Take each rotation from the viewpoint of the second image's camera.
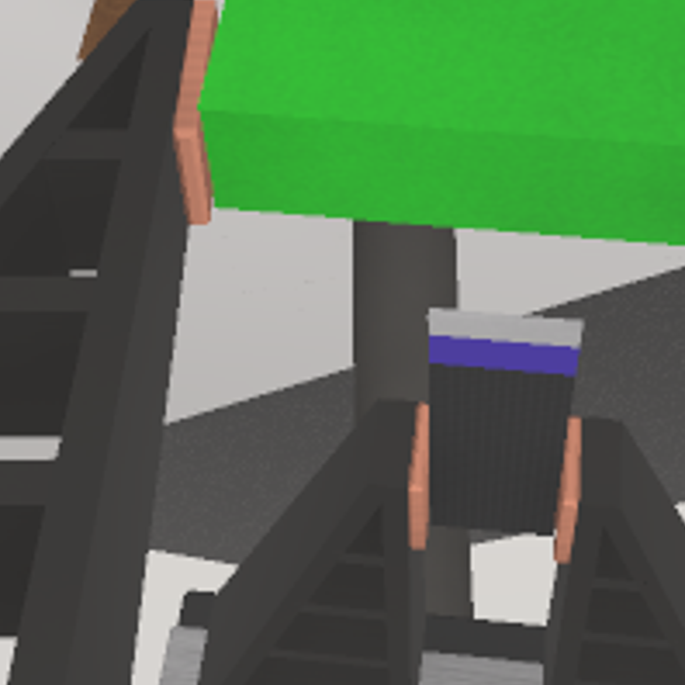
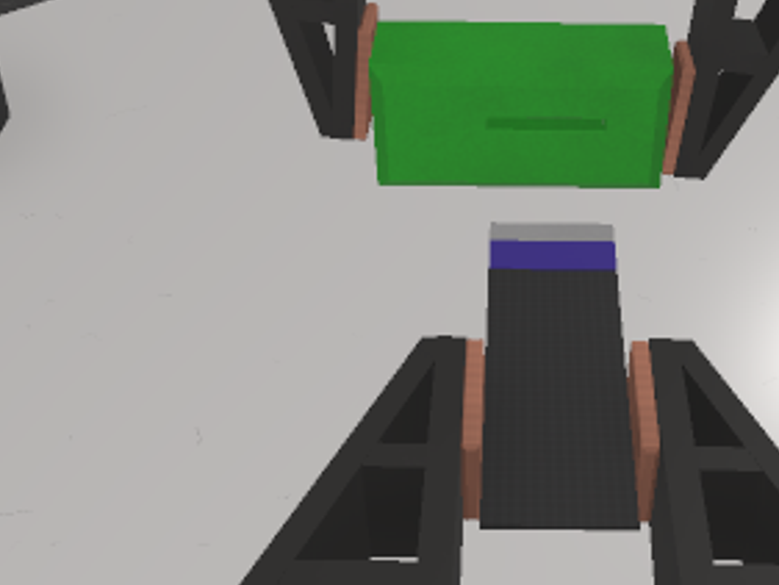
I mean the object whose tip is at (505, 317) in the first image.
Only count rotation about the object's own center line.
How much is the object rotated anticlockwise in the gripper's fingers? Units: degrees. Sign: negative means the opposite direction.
0
